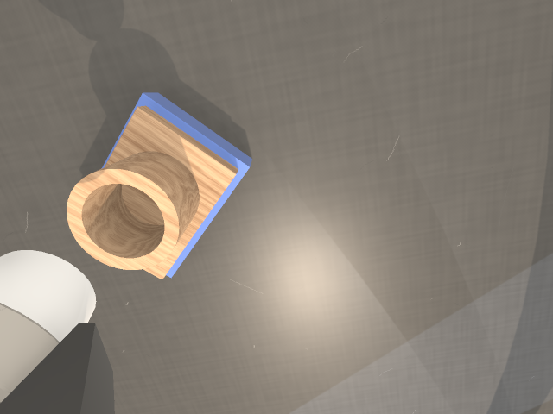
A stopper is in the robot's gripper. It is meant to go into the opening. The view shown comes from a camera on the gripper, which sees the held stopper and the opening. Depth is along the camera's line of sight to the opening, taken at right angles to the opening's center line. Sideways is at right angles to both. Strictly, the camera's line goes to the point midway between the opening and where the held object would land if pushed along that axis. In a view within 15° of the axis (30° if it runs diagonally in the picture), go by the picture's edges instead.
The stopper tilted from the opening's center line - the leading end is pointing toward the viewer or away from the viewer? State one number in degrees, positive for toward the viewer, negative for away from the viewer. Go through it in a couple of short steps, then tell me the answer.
Leading end at (44, 291)
10 mm back along its center line: (17, 318)
If it were straight, that would be at (16, 315)
The difference has a component of 2.4 px away from the viewer
At about 3.11 px/mm, that's 2.4 / 3.11 = 0.8 mm
Its rear end leans asin(0.8 / 10) = 5° that way, so its leading end points toward the viewer
=> +5

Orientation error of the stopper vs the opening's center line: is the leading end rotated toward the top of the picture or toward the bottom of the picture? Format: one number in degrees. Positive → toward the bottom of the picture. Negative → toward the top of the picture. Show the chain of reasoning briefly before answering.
Leading end at (44, 291)
10 mm back along its center line: (17, 318)
If it were straight, that would be at (16, 315)
The difference has a component of 3.3 px toward the bottom of the picture
At about 4.22 px/mm, that's 3.3 / 4.22 = 0.8 mm
Its rear end leans asin(0.8 / 10) = 5° that way, so its leading end points toward the top of the picture
=> -5

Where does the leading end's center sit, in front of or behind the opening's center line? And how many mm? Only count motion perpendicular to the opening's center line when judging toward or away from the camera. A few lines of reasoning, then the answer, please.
Leading end at (44, 291), opening at (123, 222)
Gap along the axis ≈ 42.3 mm
Pushed straight in, it lands at (116, 228)
Its miss has a component of 9.3 px away from the viewer
Scale that way ≈ 2.15 px/mm
Offset = 9.3 / 2.15 = 4.3 mm
=> 4.3 mm behind

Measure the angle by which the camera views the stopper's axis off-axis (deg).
53

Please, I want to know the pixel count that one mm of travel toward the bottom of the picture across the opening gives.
2.6
